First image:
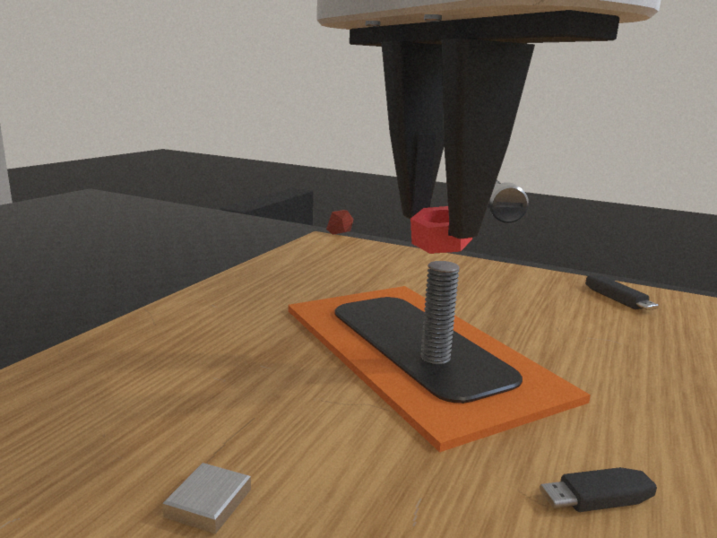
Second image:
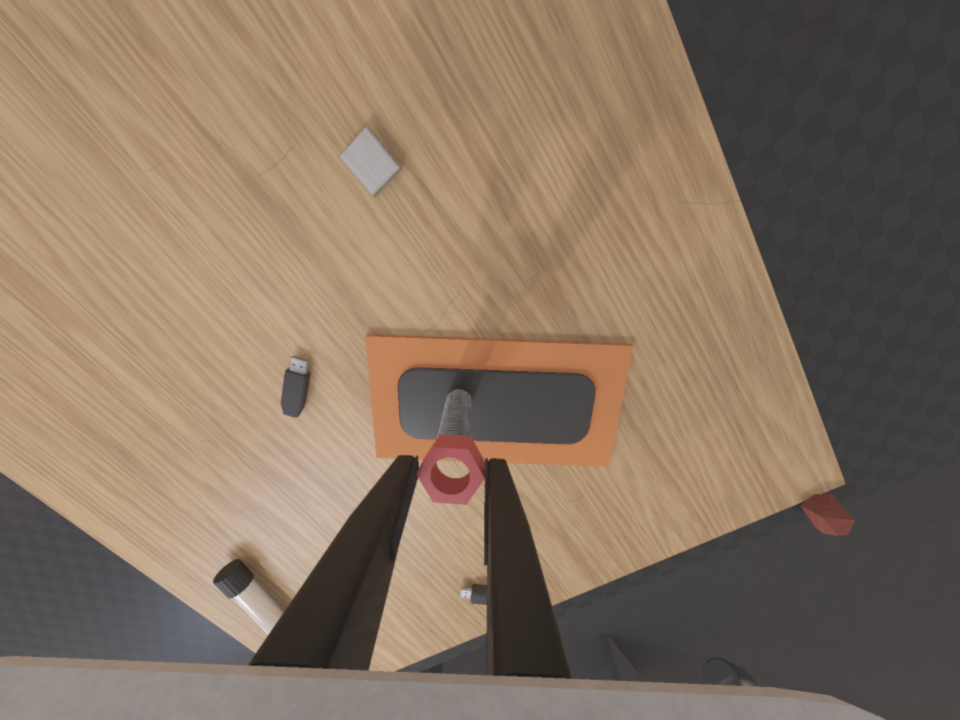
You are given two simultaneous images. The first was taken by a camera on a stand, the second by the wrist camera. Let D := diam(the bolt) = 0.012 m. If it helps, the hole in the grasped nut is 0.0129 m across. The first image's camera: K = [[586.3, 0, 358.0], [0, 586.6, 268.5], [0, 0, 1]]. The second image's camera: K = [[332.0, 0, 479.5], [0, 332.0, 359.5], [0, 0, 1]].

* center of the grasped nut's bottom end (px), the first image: [442, 242]
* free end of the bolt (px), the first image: [443, 265]
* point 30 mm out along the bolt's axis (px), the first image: [451, 184]
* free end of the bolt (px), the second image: [451, 447]
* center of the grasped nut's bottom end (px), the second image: [454, 461]
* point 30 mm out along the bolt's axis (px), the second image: [440, 508]
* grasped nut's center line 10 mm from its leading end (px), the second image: [450, 476]
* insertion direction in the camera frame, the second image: [0.02, -0.35, 0.94]
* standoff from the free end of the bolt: 8.3 mm
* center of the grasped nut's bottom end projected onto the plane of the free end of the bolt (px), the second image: [456, 447]
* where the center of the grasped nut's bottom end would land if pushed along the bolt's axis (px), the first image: [440, 263]

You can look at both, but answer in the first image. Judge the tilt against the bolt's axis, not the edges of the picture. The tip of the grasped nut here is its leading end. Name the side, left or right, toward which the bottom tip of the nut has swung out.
right

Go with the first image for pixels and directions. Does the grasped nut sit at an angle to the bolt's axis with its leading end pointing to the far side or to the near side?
far side

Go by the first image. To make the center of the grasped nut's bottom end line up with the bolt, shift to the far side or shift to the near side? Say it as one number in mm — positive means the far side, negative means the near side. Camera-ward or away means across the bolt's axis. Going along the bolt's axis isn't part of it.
-1.6

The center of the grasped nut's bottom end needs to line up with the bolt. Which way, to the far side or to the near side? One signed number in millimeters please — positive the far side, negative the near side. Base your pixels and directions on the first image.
-1.6

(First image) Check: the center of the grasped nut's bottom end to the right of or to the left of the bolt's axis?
left

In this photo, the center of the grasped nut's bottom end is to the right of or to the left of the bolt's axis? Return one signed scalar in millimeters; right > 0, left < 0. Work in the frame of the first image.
-1.4
